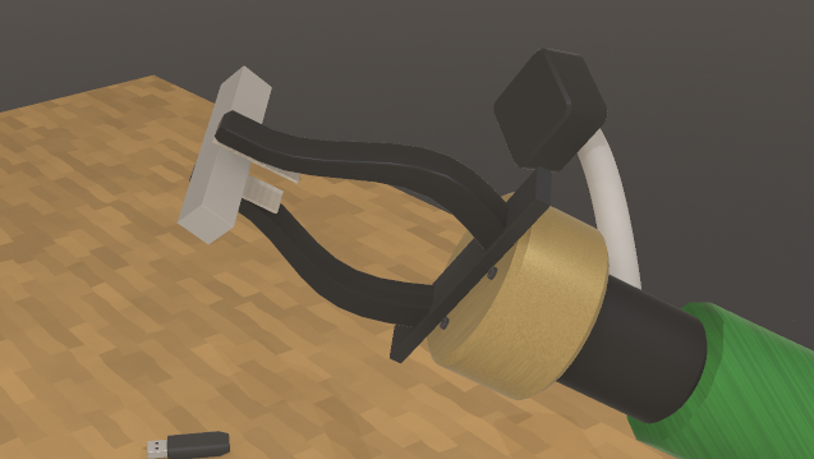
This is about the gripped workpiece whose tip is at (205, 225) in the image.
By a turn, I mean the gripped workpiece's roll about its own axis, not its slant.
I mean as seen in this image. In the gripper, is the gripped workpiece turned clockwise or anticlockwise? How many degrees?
16 deg clockwise
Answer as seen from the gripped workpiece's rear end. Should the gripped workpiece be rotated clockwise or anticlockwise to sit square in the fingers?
Clockwise
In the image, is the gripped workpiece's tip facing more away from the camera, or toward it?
Toward
